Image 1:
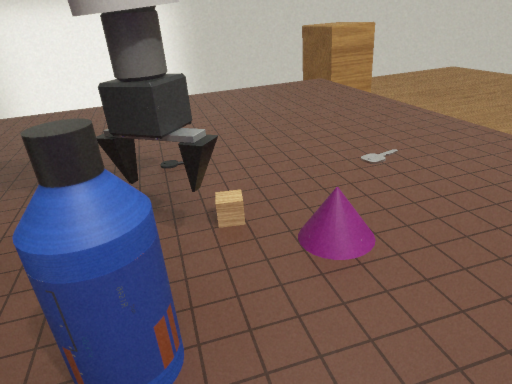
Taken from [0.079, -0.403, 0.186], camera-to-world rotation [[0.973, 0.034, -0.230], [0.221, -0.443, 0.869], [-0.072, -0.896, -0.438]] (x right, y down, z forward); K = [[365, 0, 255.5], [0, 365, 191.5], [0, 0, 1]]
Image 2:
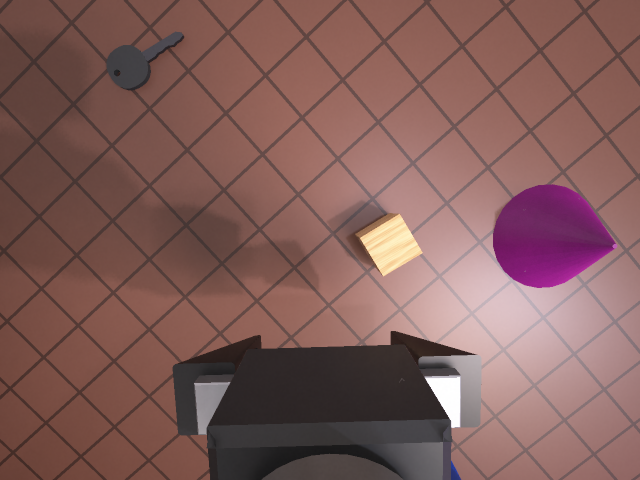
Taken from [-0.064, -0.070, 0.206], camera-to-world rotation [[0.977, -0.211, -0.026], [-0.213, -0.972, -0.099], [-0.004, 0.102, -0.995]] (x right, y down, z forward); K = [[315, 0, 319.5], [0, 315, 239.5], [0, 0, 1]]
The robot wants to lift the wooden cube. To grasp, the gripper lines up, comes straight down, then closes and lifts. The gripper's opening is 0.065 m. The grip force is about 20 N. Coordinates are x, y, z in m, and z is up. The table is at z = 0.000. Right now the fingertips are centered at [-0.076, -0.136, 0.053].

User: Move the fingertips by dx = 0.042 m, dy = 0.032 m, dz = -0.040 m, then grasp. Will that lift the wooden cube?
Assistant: Yes.

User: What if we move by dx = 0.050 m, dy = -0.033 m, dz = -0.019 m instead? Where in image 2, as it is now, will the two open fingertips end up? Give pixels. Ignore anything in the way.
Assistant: [367, 366] and [481, 363]

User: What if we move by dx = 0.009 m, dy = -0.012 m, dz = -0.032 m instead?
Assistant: [290, 336] and [397, 333]

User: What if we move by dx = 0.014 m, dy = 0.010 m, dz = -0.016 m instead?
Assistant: [286, 309] and [405, 306]

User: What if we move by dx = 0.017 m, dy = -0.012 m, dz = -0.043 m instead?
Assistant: [303, 326] and [404, 323]
